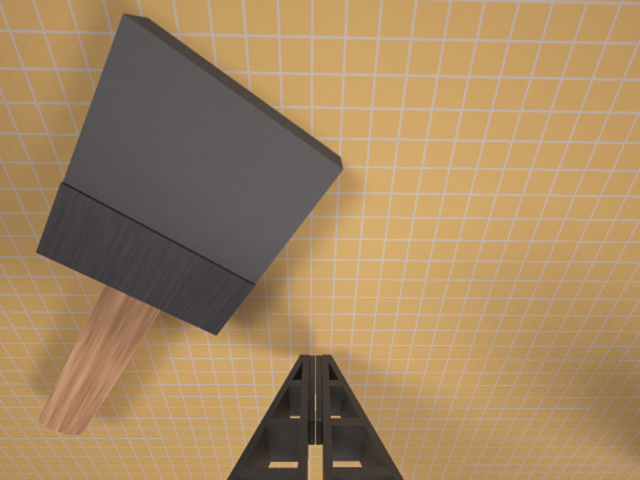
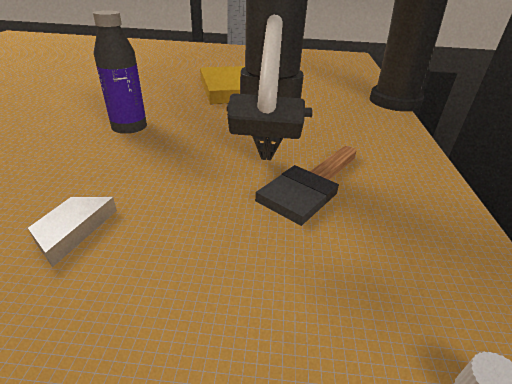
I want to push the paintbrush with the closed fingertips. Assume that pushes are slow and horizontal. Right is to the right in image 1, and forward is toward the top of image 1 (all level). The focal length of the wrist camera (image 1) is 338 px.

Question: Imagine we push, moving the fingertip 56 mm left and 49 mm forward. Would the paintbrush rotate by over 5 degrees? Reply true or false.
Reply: false

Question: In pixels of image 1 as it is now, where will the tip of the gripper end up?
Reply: (136, 262)

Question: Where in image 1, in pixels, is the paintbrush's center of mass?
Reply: (152, 267)

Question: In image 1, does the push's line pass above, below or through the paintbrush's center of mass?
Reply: Through it

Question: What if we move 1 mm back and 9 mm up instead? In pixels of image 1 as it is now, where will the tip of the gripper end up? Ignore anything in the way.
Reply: (315, 389)
